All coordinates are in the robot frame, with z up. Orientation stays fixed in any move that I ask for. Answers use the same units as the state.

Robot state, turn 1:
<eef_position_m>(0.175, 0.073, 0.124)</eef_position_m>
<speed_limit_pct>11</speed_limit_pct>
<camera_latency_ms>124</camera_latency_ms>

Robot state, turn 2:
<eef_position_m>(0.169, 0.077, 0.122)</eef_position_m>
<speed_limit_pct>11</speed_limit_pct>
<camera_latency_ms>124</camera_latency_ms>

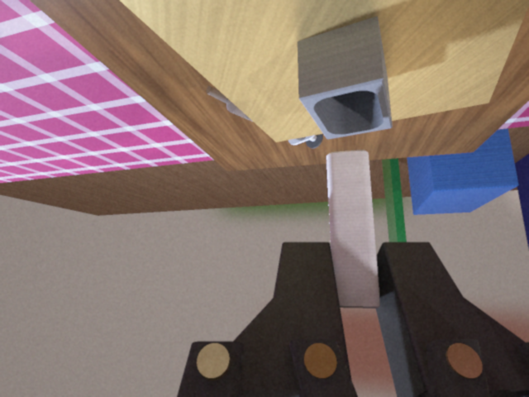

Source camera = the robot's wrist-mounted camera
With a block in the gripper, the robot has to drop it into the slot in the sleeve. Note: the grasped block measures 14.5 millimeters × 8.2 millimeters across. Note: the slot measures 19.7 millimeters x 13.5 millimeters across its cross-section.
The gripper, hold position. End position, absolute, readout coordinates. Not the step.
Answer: (0.169, 0.077, 0.122)
